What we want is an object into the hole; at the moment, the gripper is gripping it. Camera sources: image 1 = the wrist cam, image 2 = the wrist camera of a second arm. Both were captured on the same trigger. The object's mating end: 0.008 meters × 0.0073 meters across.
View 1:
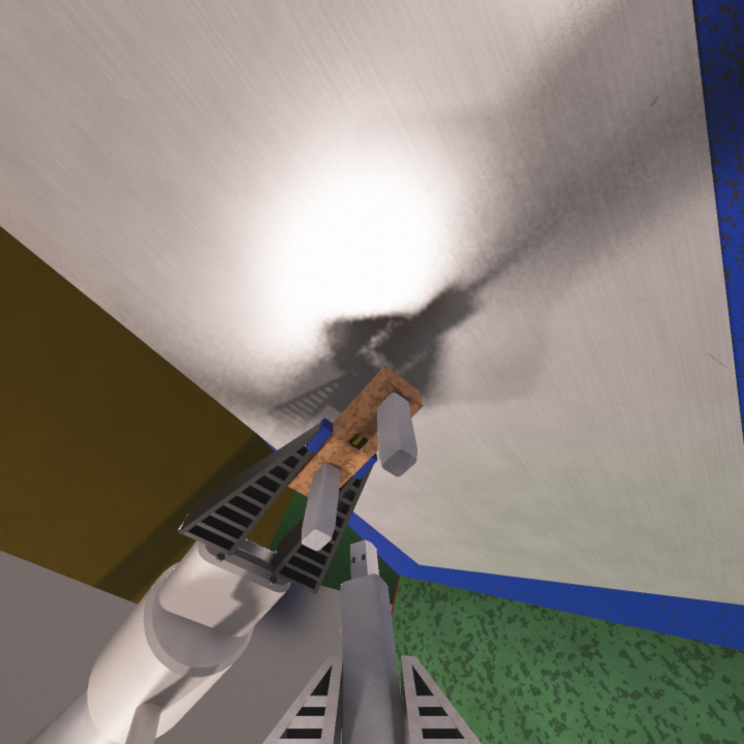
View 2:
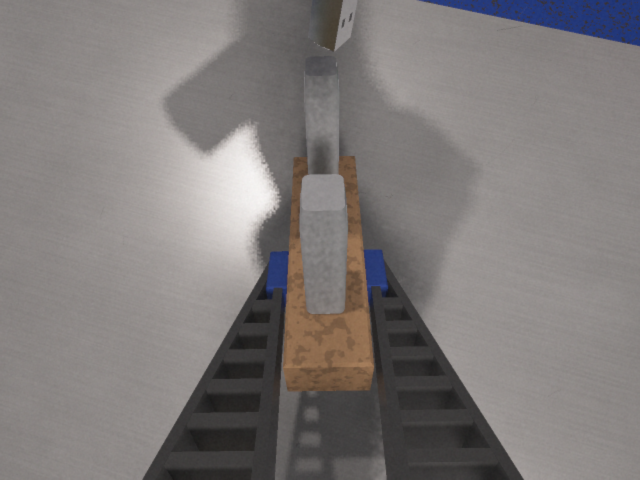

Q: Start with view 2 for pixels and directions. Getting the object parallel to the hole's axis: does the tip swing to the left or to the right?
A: Right

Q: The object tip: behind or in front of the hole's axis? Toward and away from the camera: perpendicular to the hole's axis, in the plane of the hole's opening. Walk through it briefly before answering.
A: View 2: tip at (328, 39), hole at (324, 224)
View 1: tip at (361, 546), hole at (358, 441)
Let g be the gap along the axis, d the offset away from view 2's camera, and s the offset to the right in view 2
s ≈ 1.8 mm
In view 2 it looks 41.7 mm out along the axis: 0.68 g + 0.74 d - 0.01 s = 41.7
In view 1 it looks 35.4 mm out along the axis: 0.62 g - 0.64 d + 0.46 s = 35.4
Solving: g = 58.5 mm, d = 2.6 mm
=> Behind

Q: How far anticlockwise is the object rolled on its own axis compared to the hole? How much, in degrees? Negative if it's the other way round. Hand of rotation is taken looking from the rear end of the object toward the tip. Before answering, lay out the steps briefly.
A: Across its tip, its midline runs from (314, 33) to (342, 45)
Matched to the hole, that would run from (311, 37) to (344, 41)
So it's rolled about 29° clockwise
=> -29

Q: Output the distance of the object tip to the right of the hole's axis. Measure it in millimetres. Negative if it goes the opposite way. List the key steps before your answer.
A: Tip at (328, 39), hole at (324, 224)
Gap along the axis ≈ 58.8 mm
Pushed straight in, it lands at (329, 218)
Its miss has a component of 5.5 px to the right
Scale that way ≈ 3.09 px/mm
Offset = 5.5 / 3.09 = 1.8 mm
=> 1.8
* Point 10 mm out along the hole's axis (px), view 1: (357, 454)
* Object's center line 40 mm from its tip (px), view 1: (371, 705)
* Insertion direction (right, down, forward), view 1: [-0.01, -0.45, 0.89]
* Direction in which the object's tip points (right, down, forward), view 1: [-0.09, -0.57, 0.82]
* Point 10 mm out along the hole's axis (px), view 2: (323, 202)
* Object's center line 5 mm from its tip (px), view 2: (331, 17)
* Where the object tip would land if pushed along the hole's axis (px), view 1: (364, 439)

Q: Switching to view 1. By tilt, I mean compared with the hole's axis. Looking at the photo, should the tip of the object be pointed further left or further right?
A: It should be pointed further right.

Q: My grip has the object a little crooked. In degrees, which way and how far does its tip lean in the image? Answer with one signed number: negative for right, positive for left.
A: 5°
